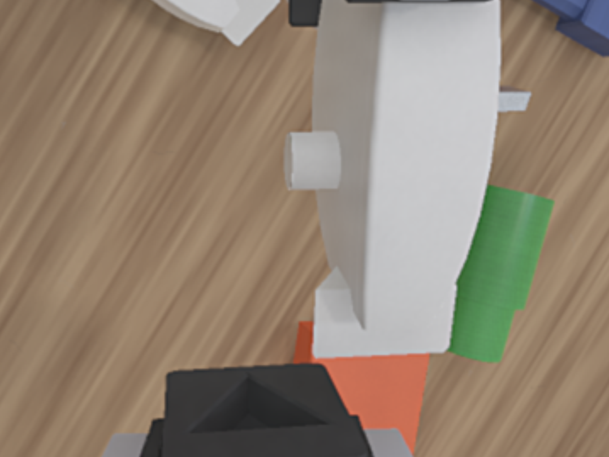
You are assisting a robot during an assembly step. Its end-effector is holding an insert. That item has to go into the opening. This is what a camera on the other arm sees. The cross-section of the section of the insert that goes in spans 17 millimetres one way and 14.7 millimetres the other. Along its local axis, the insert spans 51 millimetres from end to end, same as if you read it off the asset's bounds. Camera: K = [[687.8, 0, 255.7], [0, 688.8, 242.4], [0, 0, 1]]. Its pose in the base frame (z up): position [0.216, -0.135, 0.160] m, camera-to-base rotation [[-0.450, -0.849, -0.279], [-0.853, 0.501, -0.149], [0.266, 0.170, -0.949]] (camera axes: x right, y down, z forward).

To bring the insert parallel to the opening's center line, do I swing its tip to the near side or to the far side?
near side
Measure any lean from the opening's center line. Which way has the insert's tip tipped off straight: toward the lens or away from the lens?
Away from the lens, by 7°.
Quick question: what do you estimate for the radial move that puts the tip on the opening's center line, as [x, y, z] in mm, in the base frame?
[6.8, 13.5, -1.5]
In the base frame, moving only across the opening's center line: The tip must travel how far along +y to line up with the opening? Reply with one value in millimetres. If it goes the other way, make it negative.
13.5
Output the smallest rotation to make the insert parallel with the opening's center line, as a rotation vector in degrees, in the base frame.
[3, 7, -1]
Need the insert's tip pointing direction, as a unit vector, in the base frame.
[-0.89, 0.42, -0.18]
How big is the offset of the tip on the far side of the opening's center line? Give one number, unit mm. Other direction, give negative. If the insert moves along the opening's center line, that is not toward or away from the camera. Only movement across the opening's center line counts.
3.8
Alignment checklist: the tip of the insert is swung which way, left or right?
left
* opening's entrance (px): (255, 407)
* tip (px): (370, 336)
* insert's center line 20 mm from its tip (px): (382, 187)
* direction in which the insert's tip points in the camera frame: [-0.01, 0.93, 0.36]
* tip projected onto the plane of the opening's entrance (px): (368, 397)
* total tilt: 7°
